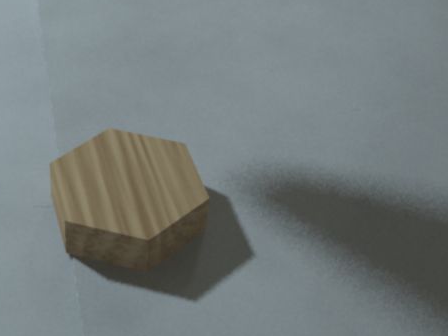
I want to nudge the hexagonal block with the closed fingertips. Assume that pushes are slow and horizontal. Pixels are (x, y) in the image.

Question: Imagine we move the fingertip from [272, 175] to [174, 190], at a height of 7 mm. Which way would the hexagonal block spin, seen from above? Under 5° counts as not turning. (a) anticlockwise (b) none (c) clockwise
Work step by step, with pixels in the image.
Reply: In the image, it goes mostly left.
The center of mass is at [127, 196].
The push's line passes through the center of mass.
Pushing left, through the center of mass, slides it with almost no turn.
Answer: b
